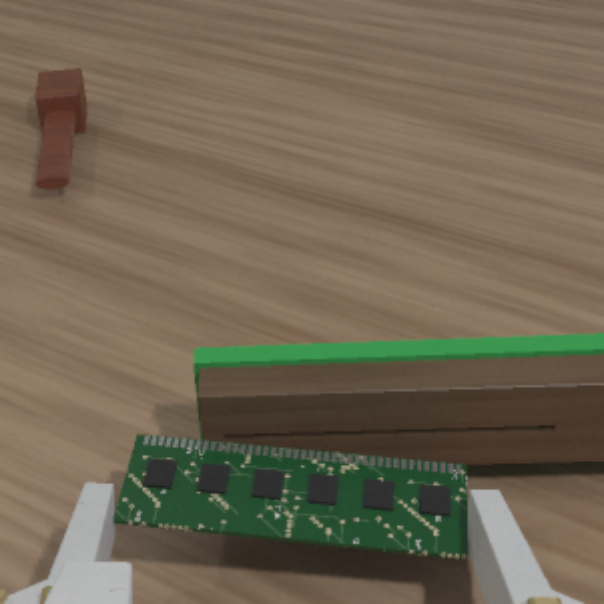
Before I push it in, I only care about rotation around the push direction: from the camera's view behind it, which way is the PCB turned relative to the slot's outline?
Clockwise
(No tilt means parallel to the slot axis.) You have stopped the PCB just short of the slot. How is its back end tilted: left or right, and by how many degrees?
Left, 6°
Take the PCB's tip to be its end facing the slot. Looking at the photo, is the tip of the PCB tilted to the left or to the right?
To the right.
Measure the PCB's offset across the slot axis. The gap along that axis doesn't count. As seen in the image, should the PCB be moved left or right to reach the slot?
Right
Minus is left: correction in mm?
24 mm
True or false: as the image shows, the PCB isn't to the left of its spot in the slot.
False
